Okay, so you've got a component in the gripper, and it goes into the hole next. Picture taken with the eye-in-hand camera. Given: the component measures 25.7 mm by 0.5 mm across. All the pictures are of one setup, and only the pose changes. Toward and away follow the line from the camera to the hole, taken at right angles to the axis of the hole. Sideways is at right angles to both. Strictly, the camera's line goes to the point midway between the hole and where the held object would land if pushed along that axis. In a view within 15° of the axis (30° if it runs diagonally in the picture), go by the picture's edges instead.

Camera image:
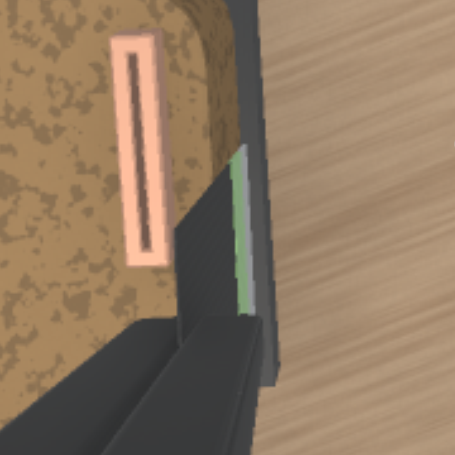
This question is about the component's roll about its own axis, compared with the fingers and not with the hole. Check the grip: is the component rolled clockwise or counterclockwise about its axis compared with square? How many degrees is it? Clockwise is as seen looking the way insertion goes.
0 deg

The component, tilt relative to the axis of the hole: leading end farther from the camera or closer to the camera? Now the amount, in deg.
farther, 3 deg

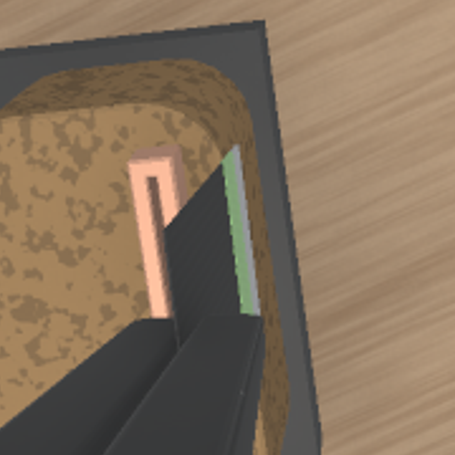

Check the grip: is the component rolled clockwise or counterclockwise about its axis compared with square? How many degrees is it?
counterclockwise, 4 deg

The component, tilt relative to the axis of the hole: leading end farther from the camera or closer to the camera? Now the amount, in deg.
farther, 6 deg

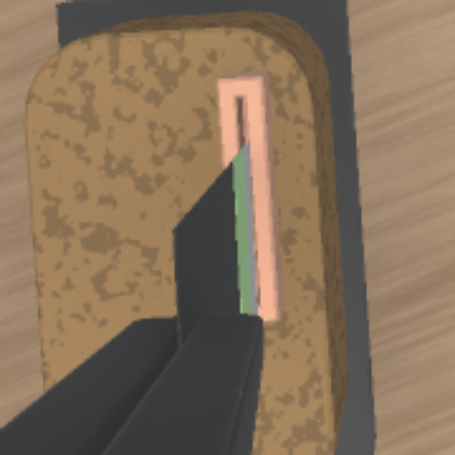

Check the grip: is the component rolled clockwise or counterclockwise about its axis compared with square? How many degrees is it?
0 deg

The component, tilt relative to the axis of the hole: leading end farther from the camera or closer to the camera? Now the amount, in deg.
0 deg
